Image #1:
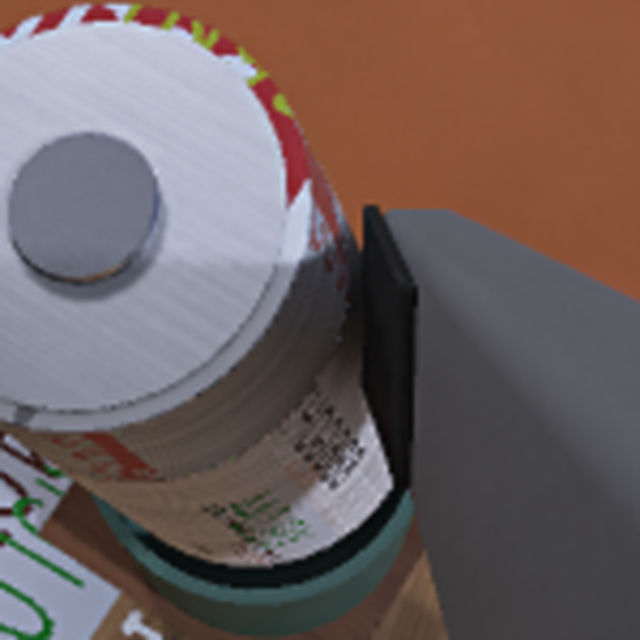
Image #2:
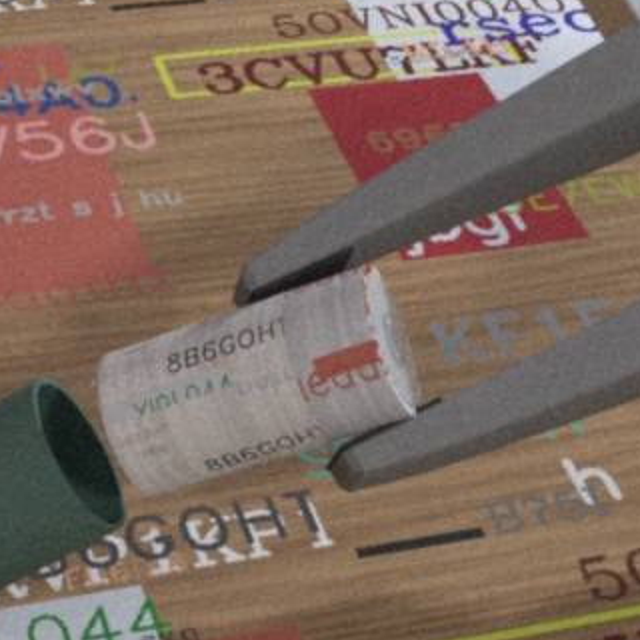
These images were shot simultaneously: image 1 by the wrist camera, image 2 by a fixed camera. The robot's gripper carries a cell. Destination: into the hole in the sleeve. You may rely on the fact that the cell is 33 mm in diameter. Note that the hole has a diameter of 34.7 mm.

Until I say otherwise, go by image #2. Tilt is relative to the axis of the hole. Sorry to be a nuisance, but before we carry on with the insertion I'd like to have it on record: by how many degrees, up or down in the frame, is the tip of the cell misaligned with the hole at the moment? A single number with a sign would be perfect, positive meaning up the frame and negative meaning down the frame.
+9°
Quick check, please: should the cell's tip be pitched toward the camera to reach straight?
Yes
